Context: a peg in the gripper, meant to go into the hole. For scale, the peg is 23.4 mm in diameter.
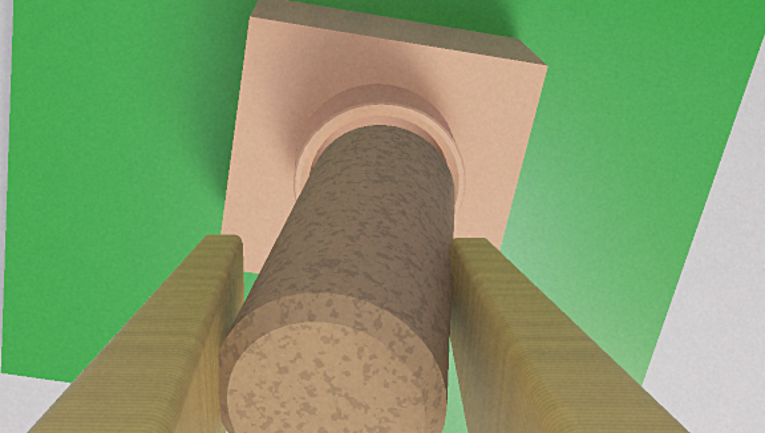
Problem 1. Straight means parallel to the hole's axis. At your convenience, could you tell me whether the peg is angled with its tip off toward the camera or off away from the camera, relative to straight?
Away

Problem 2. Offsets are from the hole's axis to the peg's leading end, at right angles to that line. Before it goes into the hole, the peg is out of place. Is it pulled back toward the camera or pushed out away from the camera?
Pulled back

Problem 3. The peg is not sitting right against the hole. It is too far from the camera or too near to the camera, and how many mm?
Too near to the camera, by 8.0 mm.

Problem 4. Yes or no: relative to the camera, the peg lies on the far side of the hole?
No

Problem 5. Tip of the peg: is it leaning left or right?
Right.
